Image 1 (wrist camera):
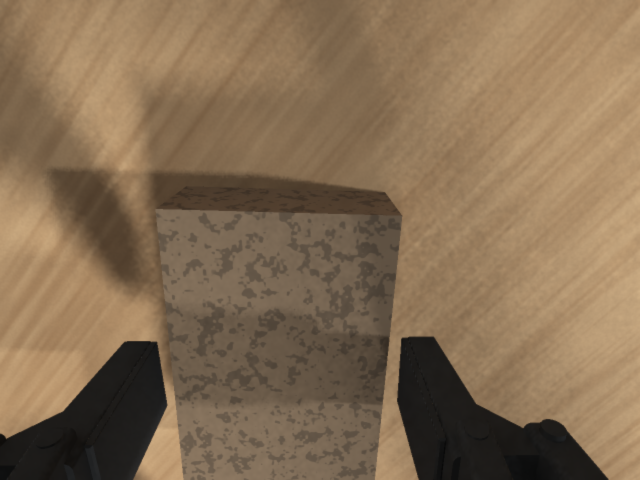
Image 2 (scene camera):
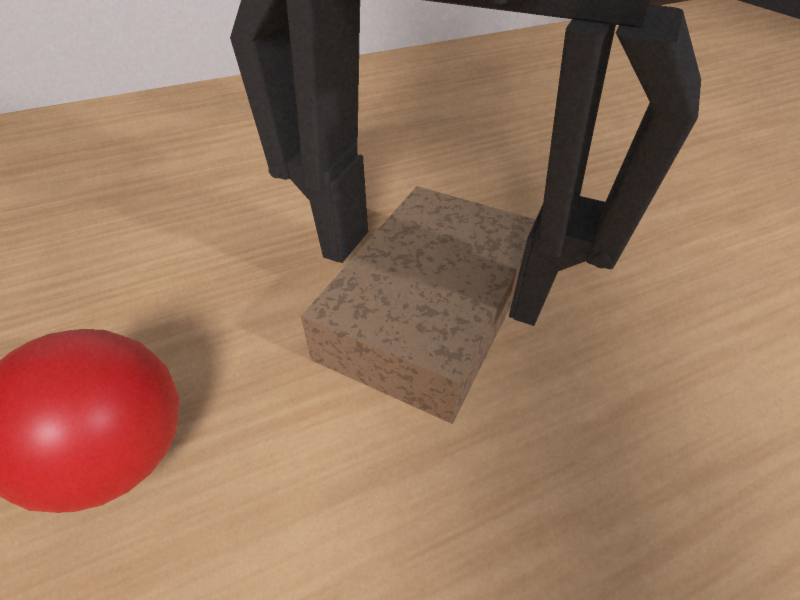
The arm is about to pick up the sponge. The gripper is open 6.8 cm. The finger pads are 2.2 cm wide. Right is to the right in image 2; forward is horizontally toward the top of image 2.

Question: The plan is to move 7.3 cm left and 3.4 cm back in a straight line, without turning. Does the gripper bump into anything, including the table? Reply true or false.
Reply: true
